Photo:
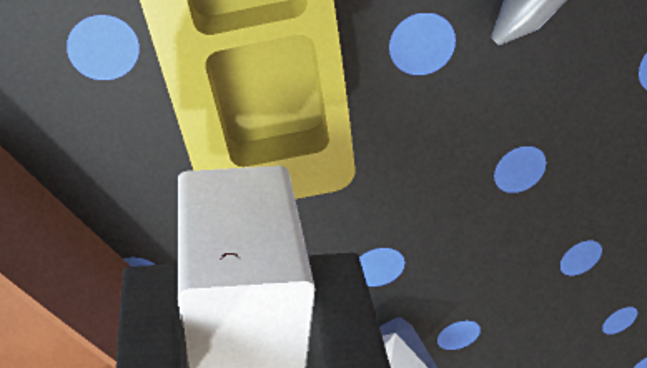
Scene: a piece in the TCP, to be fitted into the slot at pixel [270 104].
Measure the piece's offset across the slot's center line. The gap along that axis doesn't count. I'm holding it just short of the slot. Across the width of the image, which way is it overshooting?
To the left.

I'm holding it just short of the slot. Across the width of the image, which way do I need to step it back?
To the right.

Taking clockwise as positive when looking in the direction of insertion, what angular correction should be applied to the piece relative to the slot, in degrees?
-11°

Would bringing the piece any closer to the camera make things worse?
No

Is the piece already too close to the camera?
No
